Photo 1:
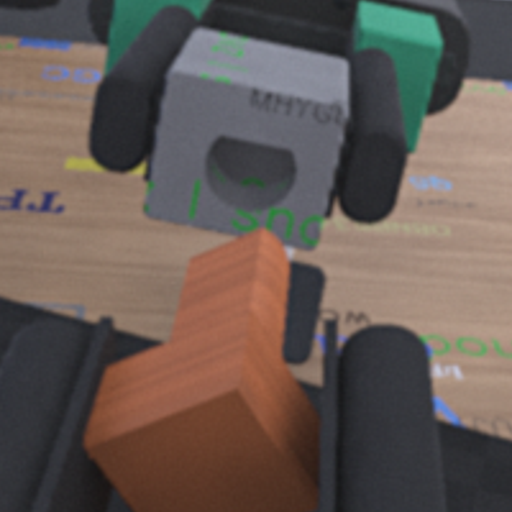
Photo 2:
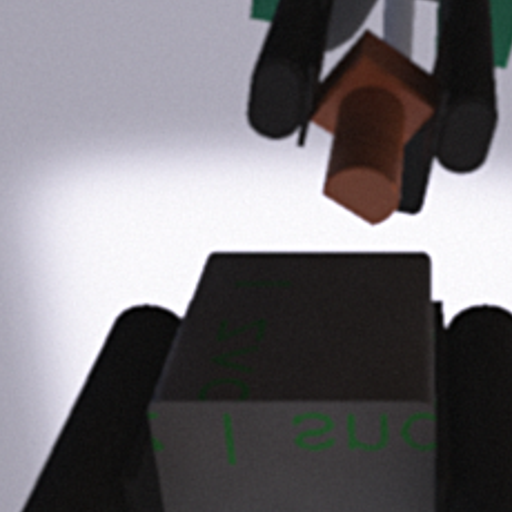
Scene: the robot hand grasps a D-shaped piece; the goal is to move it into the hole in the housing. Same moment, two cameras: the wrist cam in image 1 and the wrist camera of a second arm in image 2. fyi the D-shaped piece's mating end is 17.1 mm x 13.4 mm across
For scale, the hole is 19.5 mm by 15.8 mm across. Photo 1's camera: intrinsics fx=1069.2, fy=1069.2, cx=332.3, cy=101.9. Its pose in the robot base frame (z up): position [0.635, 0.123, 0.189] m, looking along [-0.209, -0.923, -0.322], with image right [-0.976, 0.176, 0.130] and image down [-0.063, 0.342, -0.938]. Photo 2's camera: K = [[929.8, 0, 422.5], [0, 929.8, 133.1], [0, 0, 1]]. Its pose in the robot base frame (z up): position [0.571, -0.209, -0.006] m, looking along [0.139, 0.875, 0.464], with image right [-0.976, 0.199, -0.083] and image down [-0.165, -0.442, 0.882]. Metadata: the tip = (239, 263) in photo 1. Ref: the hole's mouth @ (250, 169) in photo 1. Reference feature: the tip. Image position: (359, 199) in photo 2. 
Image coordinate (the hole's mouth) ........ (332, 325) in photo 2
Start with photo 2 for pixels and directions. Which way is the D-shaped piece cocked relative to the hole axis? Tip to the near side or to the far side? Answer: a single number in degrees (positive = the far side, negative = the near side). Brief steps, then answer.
Tip at (359, 199)
50 mm back along its center line: (376, 83)
If it were straight, that would be at (371, 105)
The difference has a component of 22.7 px to the near side
At about 3.45 px/mm, that's 22.7 / 3.45 = 6.6 mm
Its rear end leans asin(6.6 / 50) = 8° that way, so its tip points to the far side
Answer: 8
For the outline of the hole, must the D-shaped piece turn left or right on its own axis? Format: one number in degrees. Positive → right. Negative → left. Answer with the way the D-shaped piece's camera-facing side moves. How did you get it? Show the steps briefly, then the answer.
Across its tip, its midline runs from (330, 180) to (388, 217)
Matched to the hole, that would run from (323, 198) to (396, 199)
So it's rolled about 39° right
Answer: -39
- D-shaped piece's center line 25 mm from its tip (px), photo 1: (224, 354)
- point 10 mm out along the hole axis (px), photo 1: (245, 186)
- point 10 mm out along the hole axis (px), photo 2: (336, 291)
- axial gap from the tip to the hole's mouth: 44.1 mm
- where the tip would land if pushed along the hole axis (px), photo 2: (344, 324)
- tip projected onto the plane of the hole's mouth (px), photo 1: (260, 171)
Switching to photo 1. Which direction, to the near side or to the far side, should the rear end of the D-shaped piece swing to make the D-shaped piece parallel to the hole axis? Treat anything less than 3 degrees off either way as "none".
near side
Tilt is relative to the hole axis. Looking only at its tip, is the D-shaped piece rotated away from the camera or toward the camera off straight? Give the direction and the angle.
Toward the camera, 7°
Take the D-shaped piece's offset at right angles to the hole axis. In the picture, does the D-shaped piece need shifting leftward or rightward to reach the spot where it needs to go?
It needs shifting leftward.
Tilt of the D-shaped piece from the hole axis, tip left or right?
left
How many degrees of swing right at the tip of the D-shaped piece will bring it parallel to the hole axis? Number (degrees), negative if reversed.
2
